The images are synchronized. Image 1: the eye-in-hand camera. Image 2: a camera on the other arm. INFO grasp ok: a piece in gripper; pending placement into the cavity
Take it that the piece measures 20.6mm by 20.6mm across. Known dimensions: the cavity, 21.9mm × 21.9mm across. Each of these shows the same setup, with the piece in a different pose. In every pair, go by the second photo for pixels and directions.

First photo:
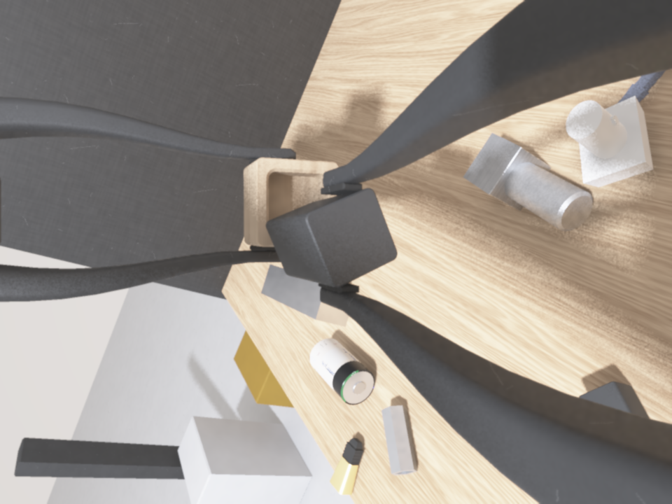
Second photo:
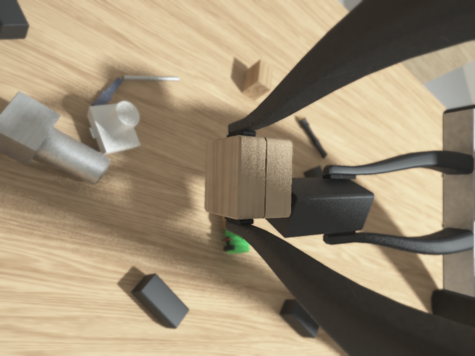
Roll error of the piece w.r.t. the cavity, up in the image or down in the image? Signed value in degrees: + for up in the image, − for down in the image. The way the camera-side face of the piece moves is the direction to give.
-23
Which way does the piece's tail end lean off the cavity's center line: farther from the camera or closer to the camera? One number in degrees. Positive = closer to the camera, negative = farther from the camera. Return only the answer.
+1

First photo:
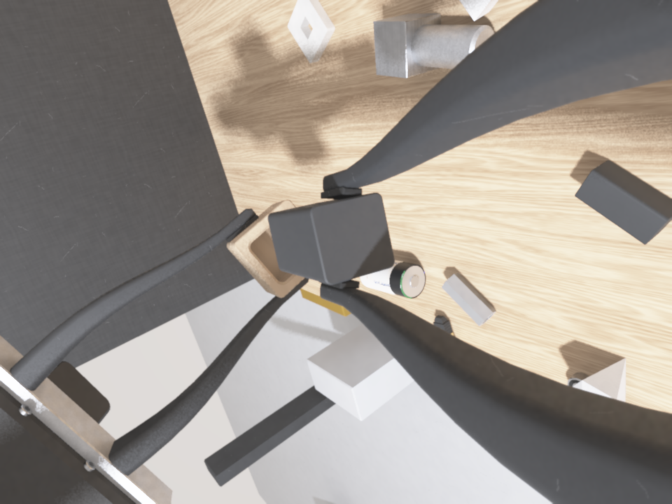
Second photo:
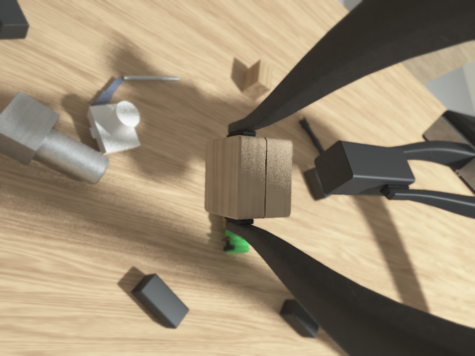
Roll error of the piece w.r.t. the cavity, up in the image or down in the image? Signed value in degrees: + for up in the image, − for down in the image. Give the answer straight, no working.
+27
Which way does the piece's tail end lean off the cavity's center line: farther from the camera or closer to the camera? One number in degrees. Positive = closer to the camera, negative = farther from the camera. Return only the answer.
0
